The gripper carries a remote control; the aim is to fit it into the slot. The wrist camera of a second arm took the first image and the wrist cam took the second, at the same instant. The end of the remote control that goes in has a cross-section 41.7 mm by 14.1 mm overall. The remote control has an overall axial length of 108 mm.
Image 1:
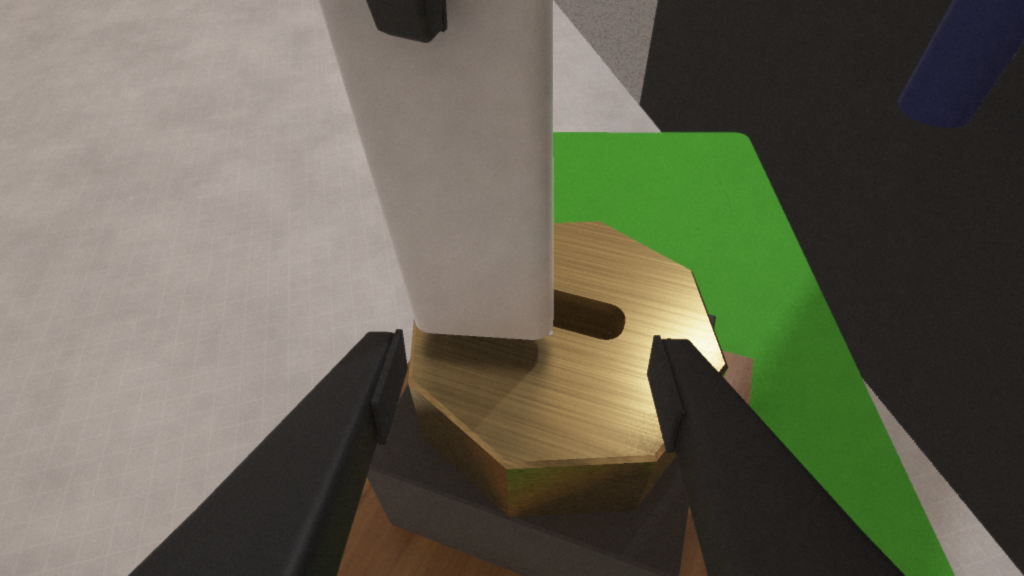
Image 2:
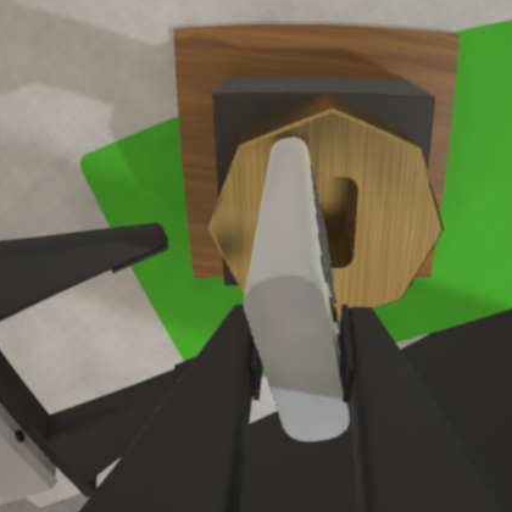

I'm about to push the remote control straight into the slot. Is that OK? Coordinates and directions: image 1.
No. Tilt the remote control's rear end 3° right, pivoting on its leading end. Turn it 13° clockwise, as seen from its rear end. Shift the remote control 24 mm right and 10 mm to the far side. Then push it straight in.
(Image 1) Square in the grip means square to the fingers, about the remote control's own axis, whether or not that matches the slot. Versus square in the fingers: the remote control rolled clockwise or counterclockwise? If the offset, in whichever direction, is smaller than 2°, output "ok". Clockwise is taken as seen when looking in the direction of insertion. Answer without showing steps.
counterclockwise
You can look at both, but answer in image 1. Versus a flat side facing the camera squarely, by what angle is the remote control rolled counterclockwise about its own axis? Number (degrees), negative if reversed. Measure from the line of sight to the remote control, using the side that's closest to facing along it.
-16
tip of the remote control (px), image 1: (483, 318)
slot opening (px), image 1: (559, 308)
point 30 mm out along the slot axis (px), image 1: (564, 241)
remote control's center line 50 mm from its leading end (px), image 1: (463, 184)
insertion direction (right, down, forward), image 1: [0.01, 0.67, 0.74]
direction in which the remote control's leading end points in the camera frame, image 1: [0.06, 0.67, 0.74]
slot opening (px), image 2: (338, 224)
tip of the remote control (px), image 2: (297, 189)
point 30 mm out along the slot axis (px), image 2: (345, 259)
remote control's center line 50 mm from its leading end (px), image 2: (298, 242)
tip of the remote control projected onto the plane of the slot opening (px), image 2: (297, 182)
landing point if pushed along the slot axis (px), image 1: (485, 334)
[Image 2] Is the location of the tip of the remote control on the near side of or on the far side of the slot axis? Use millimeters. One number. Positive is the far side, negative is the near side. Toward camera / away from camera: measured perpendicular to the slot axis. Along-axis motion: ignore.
-21
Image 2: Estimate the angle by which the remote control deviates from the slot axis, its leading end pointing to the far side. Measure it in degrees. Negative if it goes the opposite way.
3
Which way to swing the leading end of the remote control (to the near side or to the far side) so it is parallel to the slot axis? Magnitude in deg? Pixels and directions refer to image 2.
near side, 3°
